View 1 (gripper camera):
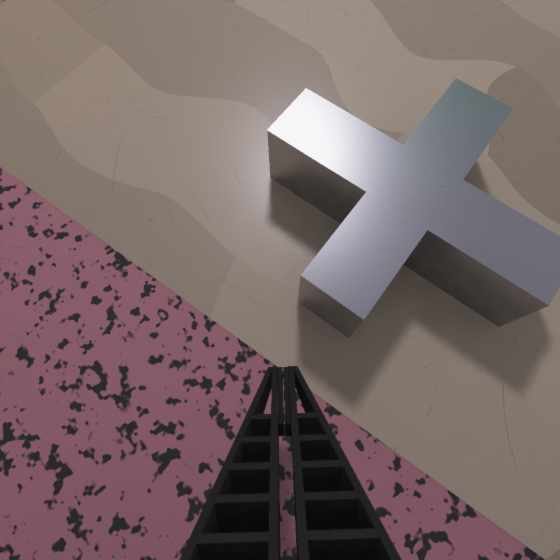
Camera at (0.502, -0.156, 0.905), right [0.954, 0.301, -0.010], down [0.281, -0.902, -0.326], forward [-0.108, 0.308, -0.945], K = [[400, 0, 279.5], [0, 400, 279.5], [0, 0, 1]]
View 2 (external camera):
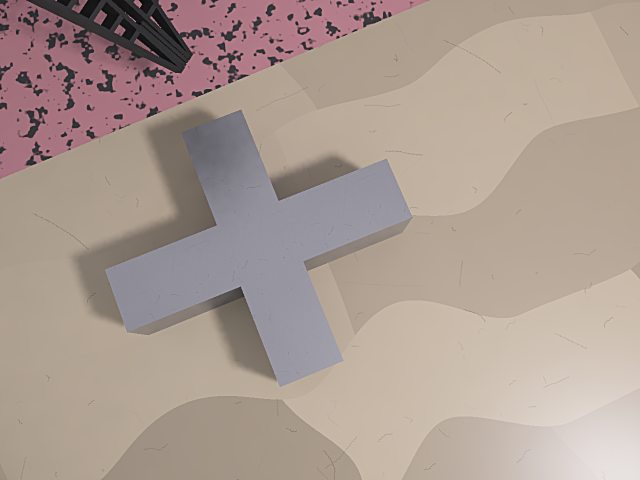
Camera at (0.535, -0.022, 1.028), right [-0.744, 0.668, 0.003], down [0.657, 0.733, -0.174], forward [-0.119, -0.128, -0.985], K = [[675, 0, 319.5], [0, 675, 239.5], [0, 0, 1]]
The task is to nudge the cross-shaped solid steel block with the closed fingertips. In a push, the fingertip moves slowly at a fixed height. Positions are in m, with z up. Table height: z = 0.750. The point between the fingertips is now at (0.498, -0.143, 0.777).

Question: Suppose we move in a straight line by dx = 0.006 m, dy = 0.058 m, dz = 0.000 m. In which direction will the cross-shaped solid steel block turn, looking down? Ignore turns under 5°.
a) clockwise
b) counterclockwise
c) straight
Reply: a

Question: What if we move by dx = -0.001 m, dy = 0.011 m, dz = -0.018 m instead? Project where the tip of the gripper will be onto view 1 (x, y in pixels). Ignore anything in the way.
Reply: (288, 348)

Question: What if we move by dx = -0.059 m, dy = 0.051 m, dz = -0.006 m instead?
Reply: (176, 195)

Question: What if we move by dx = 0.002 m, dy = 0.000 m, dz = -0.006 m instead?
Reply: (287, 376)
